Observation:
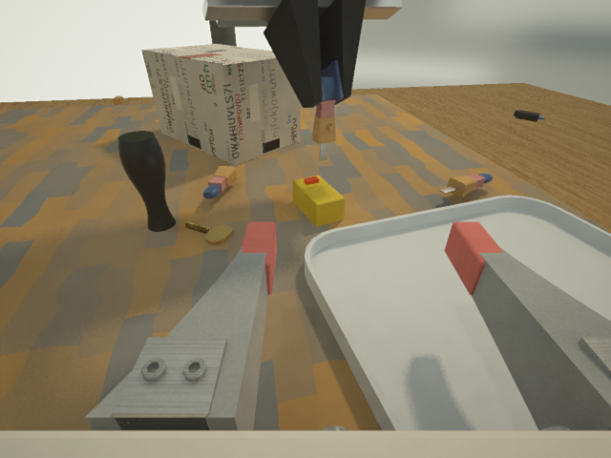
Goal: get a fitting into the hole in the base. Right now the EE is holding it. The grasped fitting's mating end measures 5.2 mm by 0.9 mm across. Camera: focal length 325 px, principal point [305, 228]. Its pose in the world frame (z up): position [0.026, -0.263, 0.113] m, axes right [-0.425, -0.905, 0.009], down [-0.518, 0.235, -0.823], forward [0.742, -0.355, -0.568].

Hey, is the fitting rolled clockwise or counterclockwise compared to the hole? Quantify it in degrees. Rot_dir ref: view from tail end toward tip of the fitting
Unclear from this view: somewhere between 51° clockwise and 7° counterclockwise. I'd look again from closer, or from another side.

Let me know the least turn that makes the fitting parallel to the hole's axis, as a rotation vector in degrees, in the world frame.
[0, 0, 0]

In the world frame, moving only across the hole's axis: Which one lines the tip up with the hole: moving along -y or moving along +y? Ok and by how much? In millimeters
+y, 7.9 mm

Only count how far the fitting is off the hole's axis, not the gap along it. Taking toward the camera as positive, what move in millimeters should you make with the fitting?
3.6 mm

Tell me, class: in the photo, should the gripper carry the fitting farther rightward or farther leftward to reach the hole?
It should carry it farther leftward.

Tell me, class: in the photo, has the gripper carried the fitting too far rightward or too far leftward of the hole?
It has carried it too far rightward.

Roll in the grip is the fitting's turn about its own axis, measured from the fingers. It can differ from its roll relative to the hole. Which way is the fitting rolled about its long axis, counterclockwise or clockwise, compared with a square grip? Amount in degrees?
Can't tell exactly from this view: somewhere between 41° clockwise and 17° counterclockwise. I'd look again from closer, or from another side.

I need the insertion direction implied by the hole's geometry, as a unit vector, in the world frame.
[0.00, 0.00, -1.00]

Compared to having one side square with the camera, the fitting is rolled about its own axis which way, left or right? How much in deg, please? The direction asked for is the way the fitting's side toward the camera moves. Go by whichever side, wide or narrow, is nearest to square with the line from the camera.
Unclear from this view: probably between 5° right and 63° right. A closer look or another angle would help.

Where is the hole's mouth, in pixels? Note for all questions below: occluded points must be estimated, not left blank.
[311, 178]

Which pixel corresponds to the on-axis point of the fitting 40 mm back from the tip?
[325, 94]

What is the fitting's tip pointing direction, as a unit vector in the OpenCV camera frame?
[-0.01, 0.82, 0.57]

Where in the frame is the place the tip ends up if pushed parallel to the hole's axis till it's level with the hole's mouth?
[322, 176]
